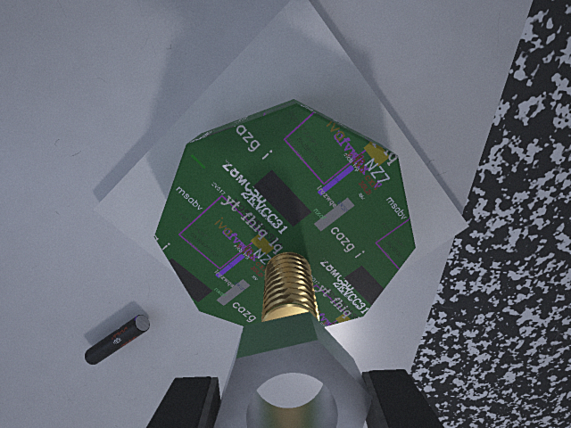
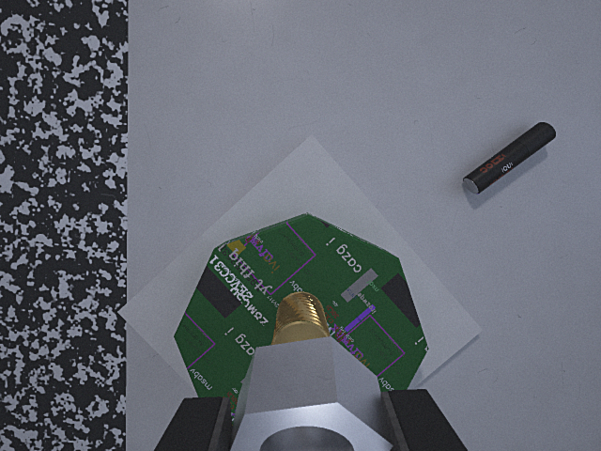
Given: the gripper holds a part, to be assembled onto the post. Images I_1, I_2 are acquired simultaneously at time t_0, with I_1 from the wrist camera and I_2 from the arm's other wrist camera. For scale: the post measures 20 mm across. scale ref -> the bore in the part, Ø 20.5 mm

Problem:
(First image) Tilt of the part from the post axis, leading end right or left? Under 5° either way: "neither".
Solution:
neither
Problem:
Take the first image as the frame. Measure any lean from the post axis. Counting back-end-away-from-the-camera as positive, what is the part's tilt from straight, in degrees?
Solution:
-21 degrees
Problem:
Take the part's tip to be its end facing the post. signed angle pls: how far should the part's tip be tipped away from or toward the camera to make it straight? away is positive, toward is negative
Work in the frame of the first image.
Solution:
-21°
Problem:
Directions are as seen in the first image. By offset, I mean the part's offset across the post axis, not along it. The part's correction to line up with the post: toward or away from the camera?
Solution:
Away
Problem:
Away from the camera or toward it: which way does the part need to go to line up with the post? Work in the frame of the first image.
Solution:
away
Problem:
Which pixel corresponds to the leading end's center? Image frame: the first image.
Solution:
[288, 372]
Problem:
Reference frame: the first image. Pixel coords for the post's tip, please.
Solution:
[290, 327]
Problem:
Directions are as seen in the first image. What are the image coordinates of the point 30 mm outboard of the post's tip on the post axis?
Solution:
[294, 421]
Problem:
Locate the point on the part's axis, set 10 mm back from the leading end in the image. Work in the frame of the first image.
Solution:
[290, 396]
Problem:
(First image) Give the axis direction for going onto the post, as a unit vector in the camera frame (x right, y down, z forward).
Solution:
[-0.02, -0.41, 0.91]
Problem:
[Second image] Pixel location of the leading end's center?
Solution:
[306, 384]
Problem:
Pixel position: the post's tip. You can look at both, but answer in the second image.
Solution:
[301, 351]
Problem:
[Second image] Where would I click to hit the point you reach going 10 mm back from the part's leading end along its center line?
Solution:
[306, 422]
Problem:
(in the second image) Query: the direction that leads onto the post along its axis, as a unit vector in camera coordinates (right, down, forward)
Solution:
[-0.01, -0.09, 1.00]
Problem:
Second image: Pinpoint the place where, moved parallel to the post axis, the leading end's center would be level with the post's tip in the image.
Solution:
[304, 352]
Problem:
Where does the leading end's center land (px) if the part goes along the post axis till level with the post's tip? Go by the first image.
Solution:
[287, 326]
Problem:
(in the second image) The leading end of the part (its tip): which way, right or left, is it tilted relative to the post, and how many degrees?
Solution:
Right, 2°
